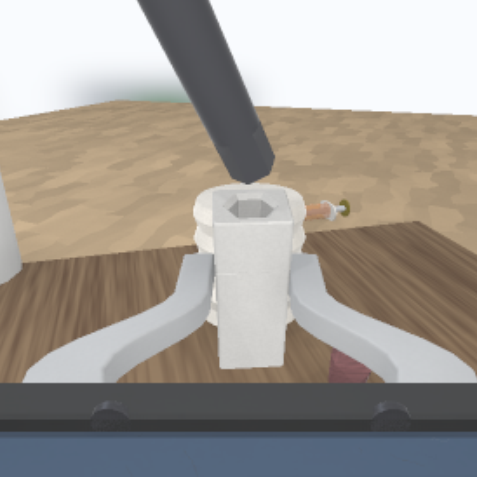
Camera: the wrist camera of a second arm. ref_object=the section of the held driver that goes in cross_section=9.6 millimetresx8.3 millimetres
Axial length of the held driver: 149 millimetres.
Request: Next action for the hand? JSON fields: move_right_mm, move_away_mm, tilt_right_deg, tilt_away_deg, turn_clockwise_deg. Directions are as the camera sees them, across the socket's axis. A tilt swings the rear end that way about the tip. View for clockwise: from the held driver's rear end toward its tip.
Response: {"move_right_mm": -0.6, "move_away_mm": 1.9, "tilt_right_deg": 22, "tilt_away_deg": 14, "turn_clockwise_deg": 8}

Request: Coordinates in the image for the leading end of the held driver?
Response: (254, 170)

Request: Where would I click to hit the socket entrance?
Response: (251, 204)

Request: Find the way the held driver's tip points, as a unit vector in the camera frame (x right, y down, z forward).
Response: [0.36, 0.61, 0.71]

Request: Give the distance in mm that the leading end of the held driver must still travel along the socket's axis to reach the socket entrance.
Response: 8.9 mm

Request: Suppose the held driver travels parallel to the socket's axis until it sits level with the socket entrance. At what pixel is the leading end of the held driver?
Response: (253, 209)

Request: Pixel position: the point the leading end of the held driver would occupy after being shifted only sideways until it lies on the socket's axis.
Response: (251, 165)

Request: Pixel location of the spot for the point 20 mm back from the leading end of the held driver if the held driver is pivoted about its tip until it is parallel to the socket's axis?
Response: (256, 63)

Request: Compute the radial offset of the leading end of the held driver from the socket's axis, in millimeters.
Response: 2.0
